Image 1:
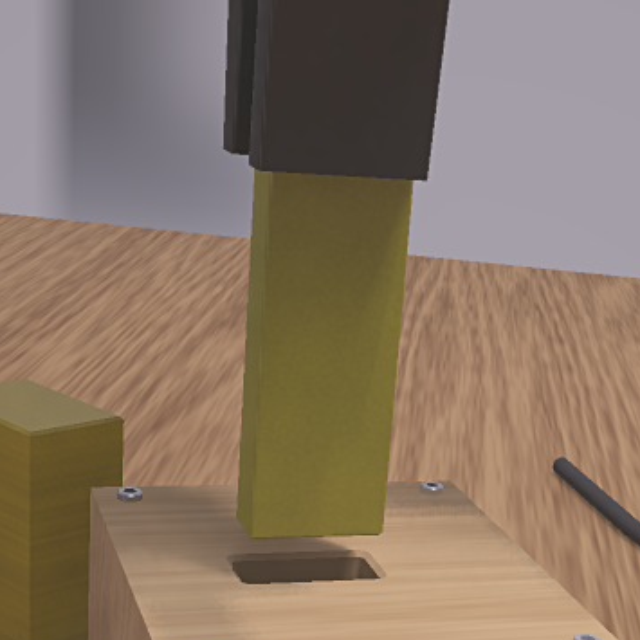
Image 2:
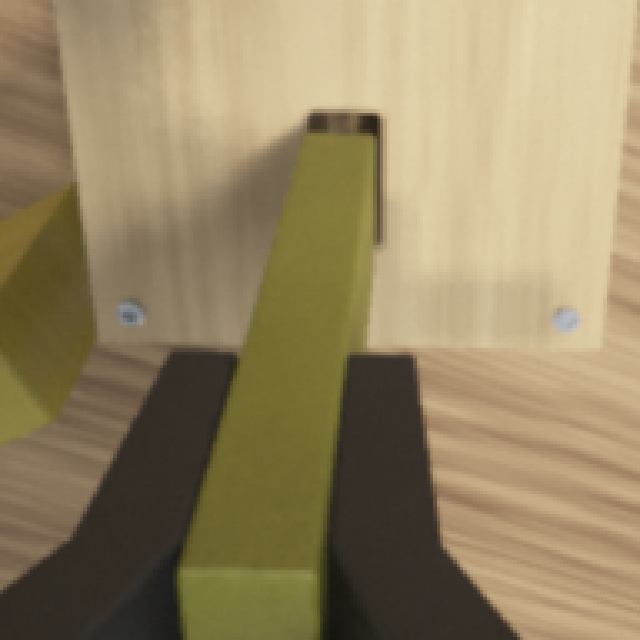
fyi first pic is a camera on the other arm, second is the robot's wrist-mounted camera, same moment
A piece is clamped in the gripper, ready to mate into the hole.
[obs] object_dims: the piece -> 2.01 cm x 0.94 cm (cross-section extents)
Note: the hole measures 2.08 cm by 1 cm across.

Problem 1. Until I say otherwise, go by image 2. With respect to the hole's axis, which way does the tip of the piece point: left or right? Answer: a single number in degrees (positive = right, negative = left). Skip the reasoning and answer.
1

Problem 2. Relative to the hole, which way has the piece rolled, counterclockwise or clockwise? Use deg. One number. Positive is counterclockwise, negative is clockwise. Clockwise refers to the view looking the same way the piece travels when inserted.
0
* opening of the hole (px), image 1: [306, 566]
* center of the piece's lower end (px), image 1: [309, 526]
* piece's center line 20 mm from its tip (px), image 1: [318, 395]
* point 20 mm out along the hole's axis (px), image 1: [315, 437]
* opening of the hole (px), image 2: [344, 184]
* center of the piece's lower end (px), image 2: [340, 202]
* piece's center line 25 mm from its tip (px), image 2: [323, 295]
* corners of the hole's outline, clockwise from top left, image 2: [306, 113], [380, 114], [380, 250], [310, 249]
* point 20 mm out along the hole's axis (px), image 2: [334, 250]
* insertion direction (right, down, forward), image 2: [0.01, -0.44, 0.90]
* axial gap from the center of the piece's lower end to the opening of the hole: 6 mm
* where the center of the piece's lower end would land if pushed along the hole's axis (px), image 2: [343, 183]
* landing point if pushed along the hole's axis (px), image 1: [306, 566]

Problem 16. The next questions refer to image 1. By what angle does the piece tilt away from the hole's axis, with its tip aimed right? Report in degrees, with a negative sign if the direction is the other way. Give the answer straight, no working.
0
